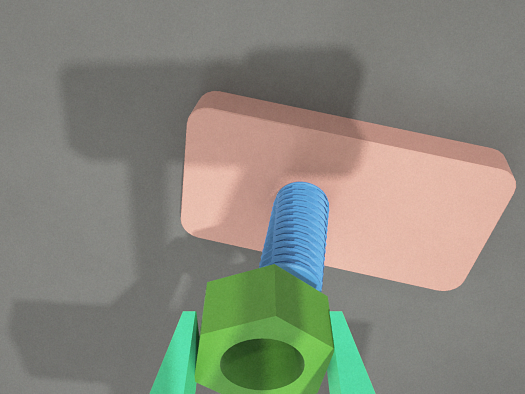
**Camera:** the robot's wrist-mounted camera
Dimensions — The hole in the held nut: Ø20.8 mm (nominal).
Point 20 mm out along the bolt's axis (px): (279, 345)
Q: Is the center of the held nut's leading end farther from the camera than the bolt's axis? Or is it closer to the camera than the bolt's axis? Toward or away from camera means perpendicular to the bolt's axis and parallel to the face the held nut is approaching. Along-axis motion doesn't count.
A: Closer
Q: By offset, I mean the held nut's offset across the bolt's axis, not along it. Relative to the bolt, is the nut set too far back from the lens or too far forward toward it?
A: Too far forward toward the lens, 0.8 mm.
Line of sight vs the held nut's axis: 49 degrees
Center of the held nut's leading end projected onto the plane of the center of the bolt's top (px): (268, 283)
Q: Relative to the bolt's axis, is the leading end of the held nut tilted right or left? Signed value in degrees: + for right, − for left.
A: -9
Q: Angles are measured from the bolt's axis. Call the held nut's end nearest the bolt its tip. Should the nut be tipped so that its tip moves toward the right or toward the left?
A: Its tip should move toward the right.
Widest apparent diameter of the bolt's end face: 62 px
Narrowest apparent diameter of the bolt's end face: 43 px
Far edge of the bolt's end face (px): (284, 310)
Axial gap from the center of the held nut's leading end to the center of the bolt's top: 10.8 mm
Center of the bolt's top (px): (288, 289)
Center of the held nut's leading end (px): (262, 311)
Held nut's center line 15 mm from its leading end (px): (262, 358)
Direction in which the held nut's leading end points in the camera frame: [0.00, -0.59, 0.81]
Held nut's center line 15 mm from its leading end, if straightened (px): (252, 358)
